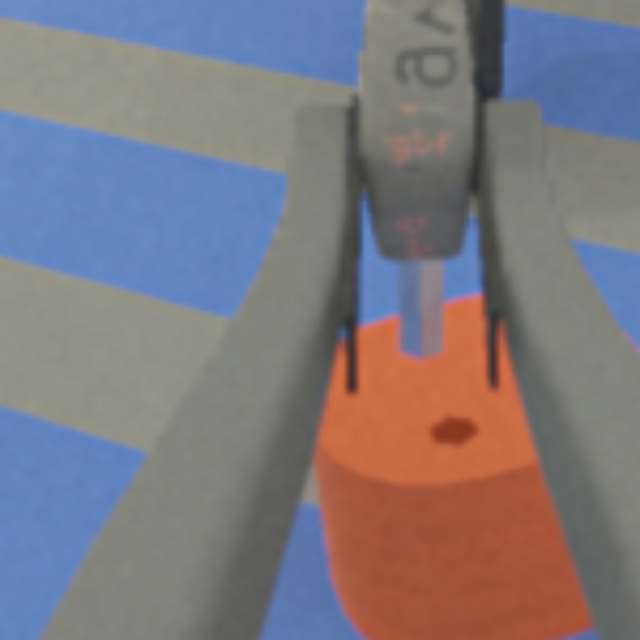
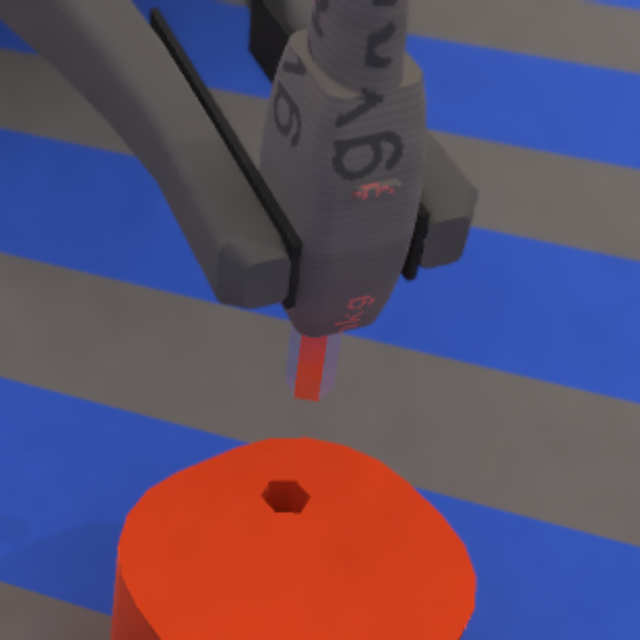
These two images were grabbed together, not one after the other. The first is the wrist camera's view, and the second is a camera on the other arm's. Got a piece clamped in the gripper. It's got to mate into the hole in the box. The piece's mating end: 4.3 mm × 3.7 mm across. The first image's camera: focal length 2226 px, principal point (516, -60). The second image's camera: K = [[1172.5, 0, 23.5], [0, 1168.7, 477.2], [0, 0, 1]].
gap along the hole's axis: 11.0 mm
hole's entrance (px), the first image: (454, 430)
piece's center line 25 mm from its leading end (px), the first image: (416, 76)
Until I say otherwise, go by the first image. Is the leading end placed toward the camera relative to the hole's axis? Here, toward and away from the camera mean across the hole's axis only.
yes
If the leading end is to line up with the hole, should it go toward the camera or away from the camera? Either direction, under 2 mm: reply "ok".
away
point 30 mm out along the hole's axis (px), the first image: (416, 127)
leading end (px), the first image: (422, 346)
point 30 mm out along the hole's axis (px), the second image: (348, 236)
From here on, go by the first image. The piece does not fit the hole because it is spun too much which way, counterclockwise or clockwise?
clockwise
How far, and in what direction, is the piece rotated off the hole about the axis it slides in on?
15 degrees clockwise
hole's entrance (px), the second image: (285, 496)
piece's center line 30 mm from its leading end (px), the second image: (349, 89)
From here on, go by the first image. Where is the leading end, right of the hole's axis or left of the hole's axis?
left
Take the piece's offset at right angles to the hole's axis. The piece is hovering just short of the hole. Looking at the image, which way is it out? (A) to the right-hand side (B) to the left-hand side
B
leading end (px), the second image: (308, 385)
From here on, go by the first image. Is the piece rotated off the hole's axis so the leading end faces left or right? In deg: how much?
left, 5°
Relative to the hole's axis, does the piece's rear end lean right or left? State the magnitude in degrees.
right, 5°
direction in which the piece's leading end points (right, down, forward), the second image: [0.09, 0.63, 0.77]
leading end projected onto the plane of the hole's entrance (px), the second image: (288, 468)
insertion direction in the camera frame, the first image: [0.09, 0.92, 0.38]
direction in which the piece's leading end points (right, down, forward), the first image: [0.00, 0.93, 0.36]
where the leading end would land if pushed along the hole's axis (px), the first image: (436, 455)
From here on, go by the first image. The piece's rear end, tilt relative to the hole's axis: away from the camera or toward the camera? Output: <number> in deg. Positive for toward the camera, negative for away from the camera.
-1
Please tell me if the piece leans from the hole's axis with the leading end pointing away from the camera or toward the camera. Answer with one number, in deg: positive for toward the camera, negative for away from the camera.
1
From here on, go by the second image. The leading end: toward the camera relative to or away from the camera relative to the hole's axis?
away
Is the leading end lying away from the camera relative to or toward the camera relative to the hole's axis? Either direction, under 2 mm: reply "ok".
away
